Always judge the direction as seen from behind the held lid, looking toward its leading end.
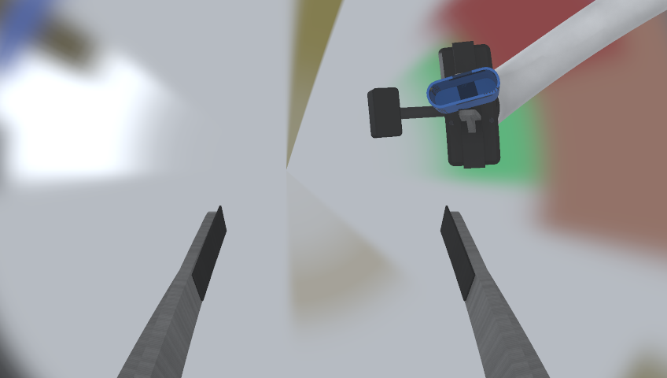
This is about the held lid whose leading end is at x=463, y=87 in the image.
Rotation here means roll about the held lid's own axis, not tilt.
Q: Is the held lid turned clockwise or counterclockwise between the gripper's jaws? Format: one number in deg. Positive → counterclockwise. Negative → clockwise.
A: -11
